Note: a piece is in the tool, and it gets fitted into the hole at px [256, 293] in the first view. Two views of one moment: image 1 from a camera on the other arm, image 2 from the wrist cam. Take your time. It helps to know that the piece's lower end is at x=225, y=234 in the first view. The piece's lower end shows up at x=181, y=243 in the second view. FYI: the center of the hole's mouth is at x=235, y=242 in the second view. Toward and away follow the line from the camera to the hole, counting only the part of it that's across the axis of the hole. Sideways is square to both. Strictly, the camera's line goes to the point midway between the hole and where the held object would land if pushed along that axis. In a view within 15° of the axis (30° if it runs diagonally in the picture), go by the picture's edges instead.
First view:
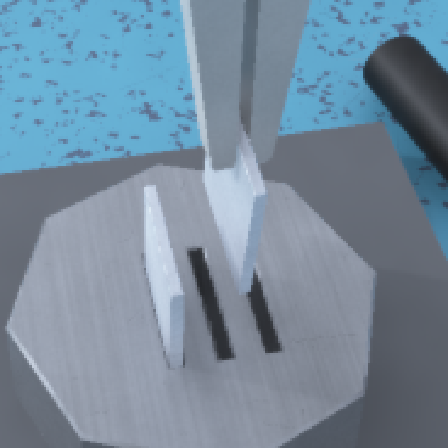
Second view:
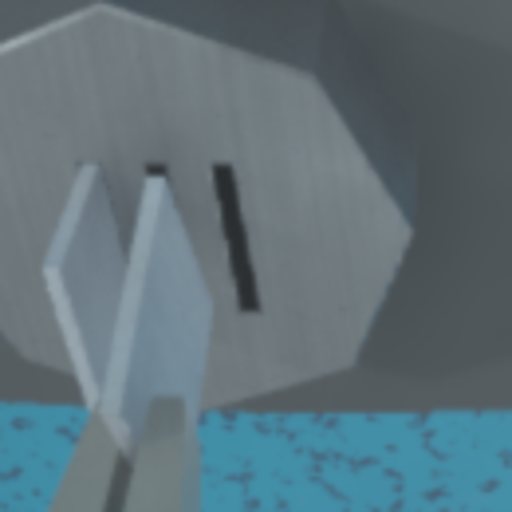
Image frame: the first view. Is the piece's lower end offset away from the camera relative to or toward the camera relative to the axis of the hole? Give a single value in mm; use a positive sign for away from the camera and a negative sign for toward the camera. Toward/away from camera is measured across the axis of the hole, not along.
6
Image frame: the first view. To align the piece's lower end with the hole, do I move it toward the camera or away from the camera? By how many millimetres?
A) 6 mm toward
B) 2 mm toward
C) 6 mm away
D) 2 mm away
A
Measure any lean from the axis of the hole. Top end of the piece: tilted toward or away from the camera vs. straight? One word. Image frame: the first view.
toward
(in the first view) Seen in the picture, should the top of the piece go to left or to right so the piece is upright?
left
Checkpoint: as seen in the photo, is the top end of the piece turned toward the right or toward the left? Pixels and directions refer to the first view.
right
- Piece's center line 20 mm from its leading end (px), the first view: x=234, y=173
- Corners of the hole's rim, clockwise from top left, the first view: x=232, y=242, x=247, y=240, x=281, y=349, x=266, y=352
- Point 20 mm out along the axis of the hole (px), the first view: x=261, y=220
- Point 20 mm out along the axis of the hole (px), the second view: x=211, y=354
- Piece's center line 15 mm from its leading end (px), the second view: x=164, y=345
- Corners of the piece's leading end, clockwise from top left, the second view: x=147, y=175, x=165, y=175, x=213, y=304, x=197, y=304
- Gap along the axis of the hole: 9 mm
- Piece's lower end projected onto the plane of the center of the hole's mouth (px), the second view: x=194, y=198
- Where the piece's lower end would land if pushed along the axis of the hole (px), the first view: x=224, y=265
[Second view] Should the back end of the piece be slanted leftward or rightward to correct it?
It should be slanted leftward.
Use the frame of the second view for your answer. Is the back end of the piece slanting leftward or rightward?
It slants rightward.
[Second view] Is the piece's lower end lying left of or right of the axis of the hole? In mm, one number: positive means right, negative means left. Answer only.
-6
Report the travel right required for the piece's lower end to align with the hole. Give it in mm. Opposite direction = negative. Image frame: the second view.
6
